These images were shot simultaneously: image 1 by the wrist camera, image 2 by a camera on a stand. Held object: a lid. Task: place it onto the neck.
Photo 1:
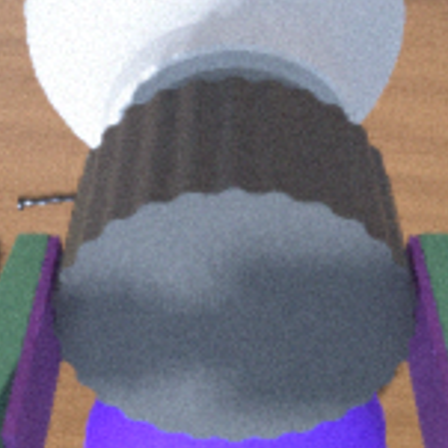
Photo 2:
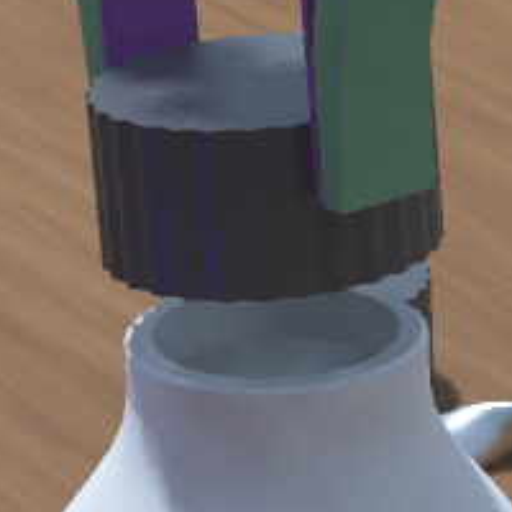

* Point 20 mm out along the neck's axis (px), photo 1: [239, 236]
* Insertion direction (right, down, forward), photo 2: [0.03, 0.92, 0.38]
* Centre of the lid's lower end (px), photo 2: [272, 245]
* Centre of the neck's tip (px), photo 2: [275, 330]
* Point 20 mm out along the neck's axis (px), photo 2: [270, 203]
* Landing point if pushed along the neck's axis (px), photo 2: [276, 329]
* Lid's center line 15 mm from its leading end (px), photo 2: [264, 148]
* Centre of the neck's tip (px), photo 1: [230, 156]
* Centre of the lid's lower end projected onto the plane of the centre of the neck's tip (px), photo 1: [229, 155]
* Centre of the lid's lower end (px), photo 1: [234, 206]

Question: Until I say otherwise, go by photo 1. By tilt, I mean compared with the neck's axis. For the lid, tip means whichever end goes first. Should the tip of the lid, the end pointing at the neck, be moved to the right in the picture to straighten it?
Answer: No

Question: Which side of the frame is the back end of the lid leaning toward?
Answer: Left
